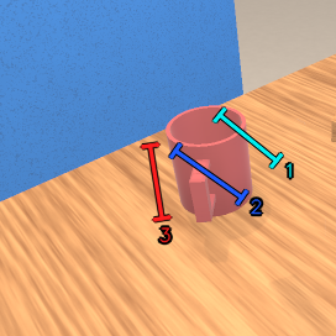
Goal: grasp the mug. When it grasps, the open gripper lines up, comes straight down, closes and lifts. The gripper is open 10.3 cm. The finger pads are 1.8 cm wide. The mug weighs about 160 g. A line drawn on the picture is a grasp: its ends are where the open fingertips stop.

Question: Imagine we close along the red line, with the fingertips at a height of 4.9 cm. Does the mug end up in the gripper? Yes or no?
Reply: No
